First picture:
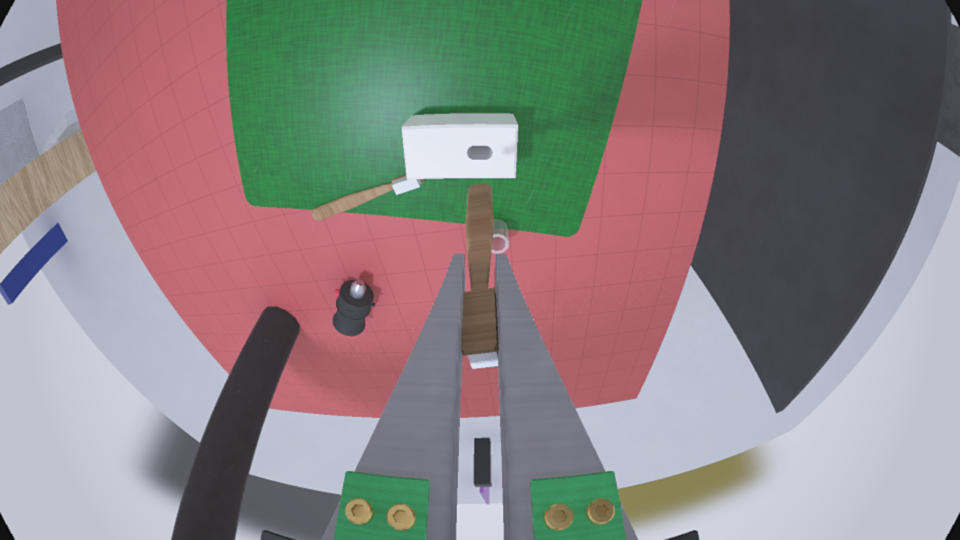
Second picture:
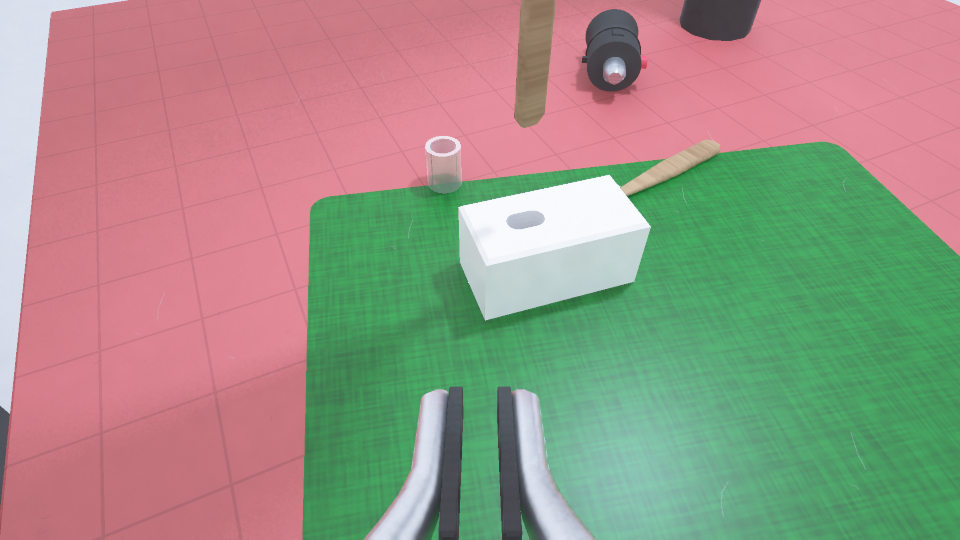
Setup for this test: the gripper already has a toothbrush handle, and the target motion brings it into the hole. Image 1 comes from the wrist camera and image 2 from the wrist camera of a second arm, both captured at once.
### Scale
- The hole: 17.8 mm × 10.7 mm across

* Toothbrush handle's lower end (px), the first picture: (479,186)
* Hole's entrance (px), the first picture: (479,152)
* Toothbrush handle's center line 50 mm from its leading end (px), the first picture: (479,233)
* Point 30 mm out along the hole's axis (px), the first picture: (479,168)
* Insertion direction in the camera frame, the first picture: [0.00, -0.62, 0.78]
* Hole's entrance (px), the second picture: (525,219)
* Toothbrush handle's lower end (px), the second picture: (528,123)
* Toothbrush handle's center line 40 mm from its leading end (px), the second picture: (536,21)
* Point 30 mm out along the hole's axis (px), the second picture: (530,164)
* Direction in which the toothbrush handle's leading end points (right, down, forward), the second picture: [-0.01, 0.69, 0.73]
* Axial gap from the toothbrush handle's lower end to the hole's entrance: 0.0462 m
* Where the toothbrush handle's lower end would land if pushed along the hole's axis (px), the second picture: (521,213)
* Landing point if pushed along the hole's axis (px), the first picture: (479,159)

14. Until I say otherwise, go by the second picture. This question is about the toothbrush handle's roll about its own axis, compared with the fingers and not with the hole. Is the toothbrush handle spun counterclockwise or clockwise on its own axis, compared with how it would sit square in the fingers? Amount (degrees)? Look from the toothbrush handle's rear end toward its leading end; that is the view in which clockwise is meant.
Counterclockwise, 11.1°

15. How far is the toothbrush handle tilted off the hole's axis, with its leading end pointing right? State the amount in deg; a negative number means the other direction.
0.0

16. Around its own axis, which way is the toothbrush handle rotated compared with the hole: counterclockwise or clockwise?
Counterclockwise

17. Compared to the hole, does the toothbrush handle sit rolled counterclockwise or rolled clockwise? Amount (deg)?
Counterclockwise, 11.1°

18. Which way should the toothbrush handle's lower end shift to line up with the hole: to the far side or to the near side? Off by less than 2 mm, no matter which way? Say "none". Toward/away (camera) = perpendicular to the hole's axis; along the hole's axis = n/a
Near side

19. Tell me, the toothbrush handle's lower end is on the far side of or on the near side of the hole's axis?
Far side

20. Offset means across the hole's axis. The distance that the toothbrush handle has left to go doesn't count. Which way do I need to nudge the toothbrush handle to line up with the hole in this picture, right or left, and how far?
Right, 2.0 mm

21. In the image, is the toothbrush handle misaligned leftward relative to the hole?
Yes

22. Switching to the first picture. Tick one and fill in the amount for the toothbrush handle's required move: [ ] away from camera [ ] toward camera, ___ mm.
Toward camera, 4.7 mm
